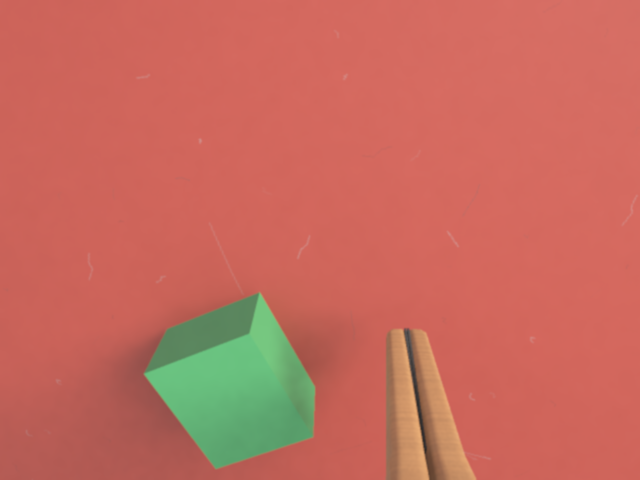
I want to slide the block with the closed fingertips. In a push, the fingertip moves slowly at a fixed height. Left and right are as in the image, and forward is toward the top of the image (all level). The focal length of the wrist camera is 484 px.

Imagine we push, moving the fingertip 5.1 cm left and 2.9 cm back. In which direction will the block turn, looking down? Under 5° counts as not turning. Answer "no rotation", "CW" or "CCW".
CW

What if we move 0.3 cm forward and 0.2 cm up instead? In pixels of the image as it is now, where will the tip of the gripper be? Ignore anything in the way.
(407, 327)
